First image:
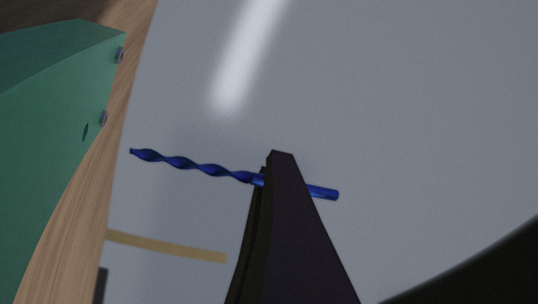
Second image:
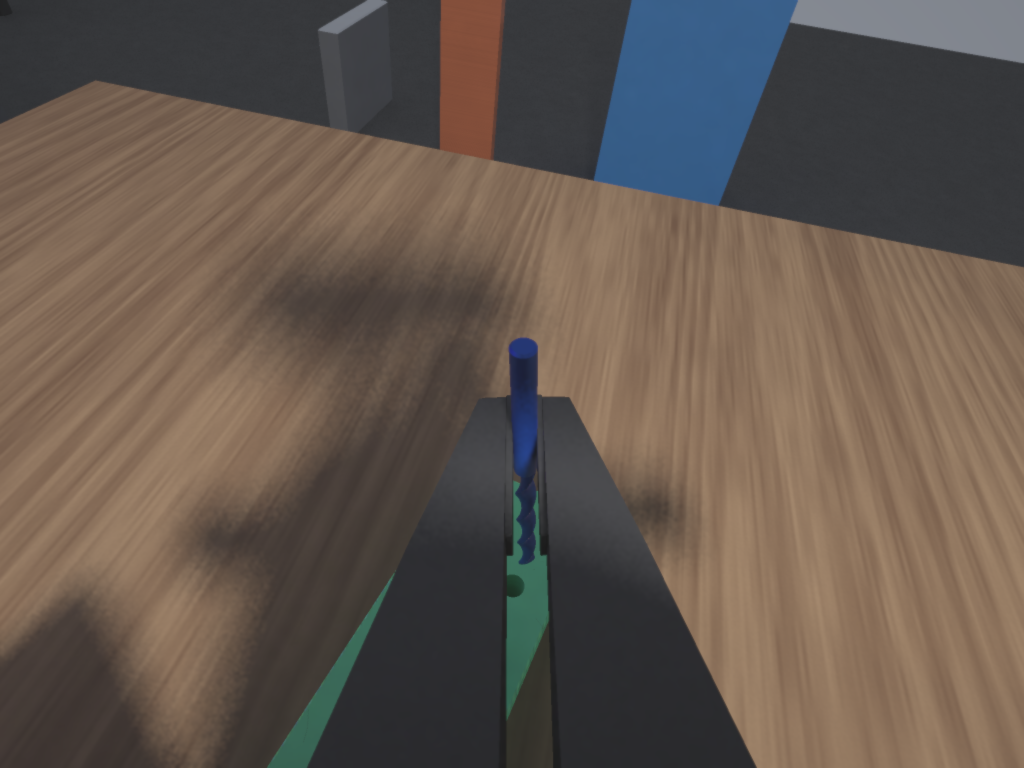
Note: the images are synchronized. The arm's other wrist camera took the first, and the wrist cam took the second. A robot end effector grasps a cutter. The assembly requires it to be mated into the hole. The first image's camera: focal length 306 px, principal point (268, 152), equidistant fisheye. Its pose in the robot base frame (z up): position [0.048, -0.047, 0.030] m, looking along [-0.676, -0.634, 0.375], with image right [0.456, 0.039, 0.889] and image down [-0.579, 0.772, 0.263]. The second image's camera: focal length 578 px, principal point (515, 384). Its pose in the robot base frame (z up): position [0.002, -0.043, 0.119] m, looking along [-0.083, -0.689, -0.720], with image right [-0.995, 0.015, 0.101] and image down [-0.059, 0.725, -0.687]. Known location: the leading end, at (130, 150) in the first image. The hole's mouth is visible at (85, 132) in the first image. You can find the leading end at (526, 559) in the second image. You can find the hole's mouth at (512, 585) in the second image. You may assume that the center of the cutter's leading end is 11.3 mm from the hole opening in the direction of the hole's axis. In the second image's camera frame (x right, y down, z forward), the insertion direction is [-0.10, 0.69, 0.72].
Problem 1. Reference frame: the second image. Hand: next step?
Swing the cutter's tail end 6° right and 4° to the far side, pivoting on its leading end. Move the cutter 1.4 mm left. Then slide it straight in.
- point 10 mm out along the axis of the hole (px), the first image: (126, 144)
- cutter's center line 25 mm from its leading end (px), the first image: (235, 174)
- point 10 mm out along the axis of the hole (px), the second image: (518, 560)
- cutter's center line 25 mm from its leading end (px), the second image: (525, 483)
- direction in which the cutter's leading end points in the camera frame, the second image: [0.02, 0.66, 0.75]
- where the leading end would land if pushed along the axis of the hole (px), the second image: (519, 588)
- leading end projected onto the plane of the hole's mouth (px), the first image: (84, 137)
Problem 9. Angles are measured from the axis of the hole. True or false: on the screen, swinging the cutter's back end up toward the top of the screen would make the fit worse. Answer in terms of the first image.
True
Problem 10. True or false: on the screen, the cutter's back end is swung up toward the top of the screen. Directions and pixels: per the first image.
True
